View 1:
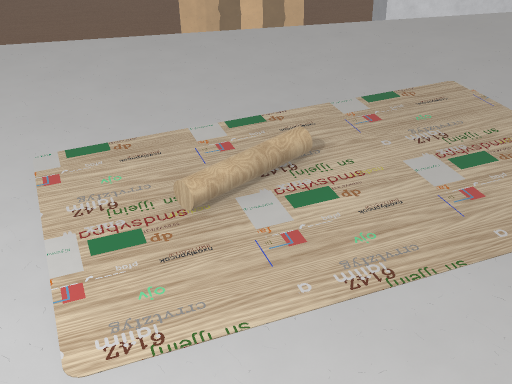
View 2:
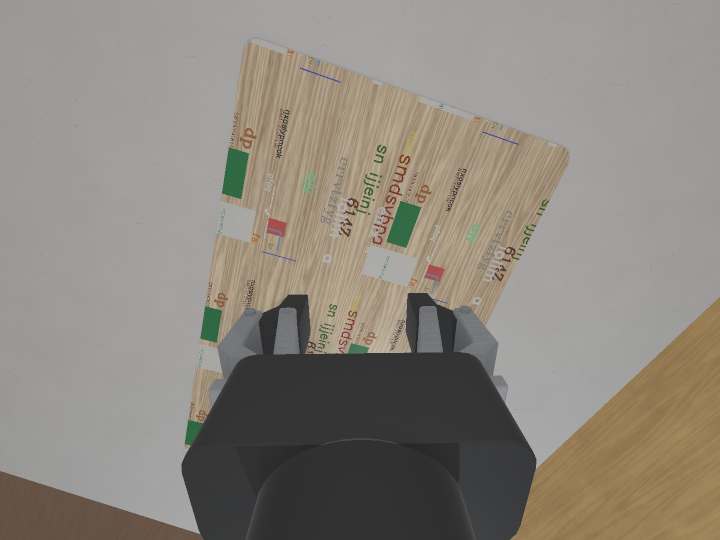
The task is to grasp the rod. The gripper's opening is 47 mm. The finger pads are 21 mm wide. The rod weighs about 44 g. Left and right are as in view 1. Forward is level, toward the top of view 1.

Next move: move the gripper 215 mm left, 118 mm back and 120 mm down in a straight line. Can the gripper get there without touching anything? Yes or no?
Yes
